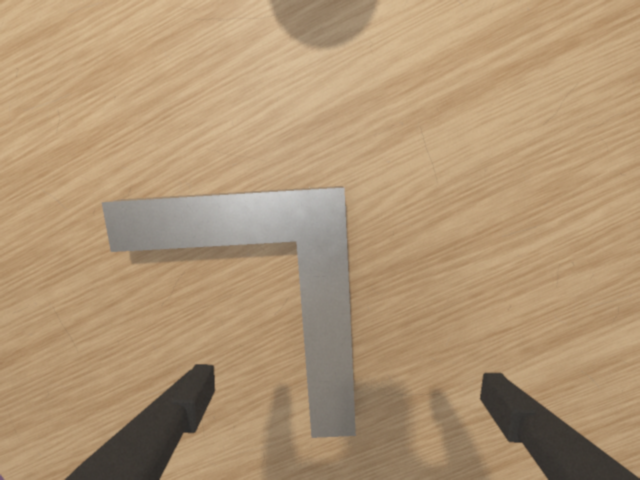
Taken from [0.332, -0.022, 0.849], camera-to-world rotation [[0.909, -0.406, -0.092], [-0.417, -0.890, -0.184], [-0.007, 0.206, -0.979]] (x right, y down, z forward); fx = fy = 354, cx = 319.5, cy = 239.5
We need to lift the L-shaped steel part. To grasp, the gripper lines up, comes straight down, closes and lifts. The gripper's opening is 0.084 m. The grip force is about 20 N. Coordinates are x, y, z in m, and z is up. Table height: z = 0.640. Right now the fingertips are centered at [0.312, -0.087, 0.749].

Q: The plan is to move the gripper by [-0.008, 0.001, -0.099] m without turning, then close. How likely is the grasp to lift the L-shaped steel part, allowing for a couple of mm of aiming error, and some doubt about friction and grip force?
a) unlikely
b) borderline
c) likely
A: b
